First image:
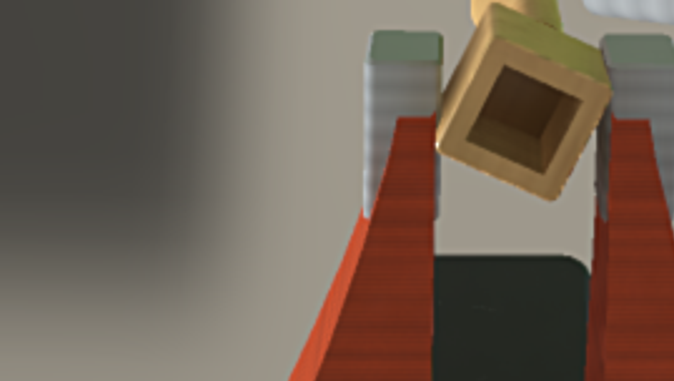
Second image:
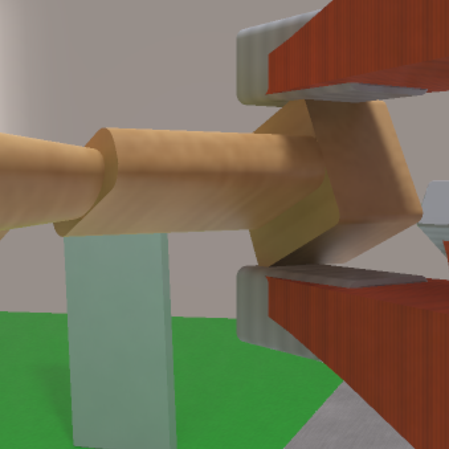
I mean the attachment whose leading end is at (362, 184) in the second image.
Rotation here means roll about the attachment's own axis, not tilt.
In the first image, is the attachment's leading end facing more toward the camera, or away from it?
Toward
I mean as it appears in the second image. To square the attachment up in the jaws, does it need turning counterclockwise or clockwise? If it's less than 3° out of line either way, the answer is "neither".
Clockwise
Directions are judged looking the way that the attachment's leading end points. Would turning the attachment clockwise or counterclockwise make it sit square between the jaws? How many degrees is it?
25° clockwise
